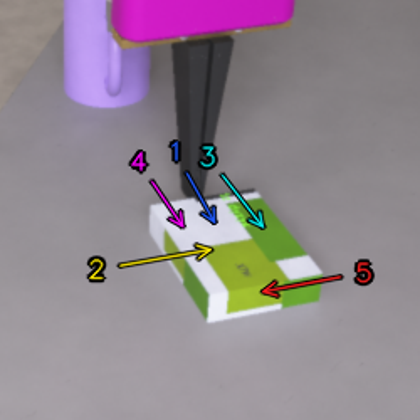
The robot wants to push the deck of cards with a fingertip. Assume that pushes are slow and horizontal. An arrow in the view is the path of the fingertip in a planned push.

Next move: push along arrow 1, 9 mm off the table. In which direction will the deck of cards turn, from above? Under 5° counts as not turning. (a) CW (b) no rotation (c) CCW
b

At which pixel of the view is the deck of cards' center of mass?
[231, 251]
